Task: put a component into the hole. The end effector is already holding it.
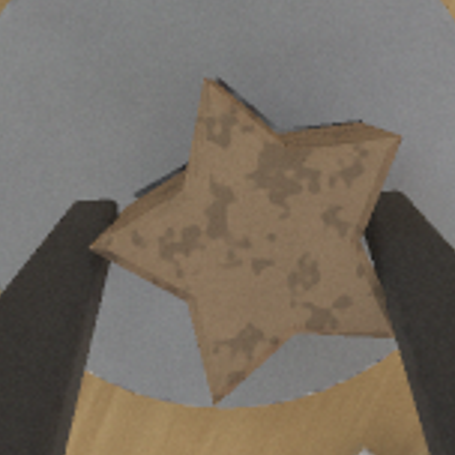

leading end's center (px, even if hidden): x=257, y=202
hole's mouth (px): x=258, y=193
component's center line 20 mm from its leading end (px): x=259, y=218
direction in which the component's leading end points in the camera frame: [0.02, 0.04, 1.00]
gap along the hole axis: 8.9 mm
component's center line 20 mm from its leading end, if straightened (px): x=261, y=255
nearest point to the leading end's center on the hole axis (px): x=260, y=214
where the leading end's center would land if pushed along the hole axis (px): x=255, y=182
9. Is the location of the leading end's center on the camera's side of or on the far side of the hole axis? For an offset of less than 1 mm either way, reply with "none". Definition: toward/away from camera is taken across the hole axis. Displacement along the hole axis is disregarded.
camera's side
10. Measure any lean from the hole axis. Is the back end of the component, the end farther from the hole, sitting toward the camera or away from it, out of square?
Toward the camera
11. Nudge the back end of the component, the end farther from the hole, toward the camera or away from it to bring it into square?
Away from it
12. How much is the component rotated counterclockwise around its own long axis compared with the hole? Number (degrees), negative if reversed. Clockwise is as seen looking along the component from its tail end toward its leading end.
+1
